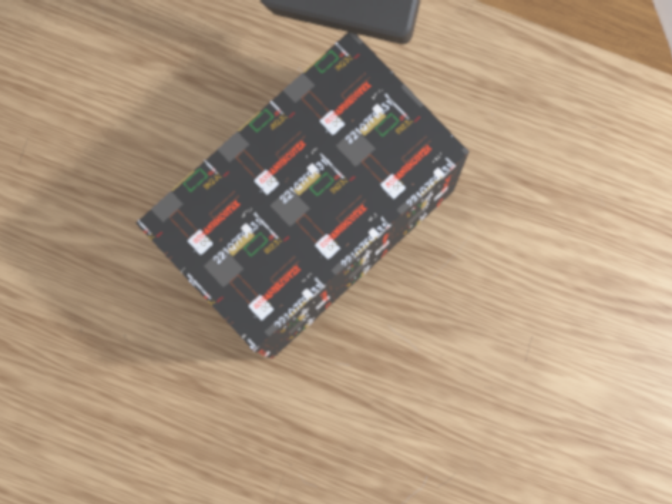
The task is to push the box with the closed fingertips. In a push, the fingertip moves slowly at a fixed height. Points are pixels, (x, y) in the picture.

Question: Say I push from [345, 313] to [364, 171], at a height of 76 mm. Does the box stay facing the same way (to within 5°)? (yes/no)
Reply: no
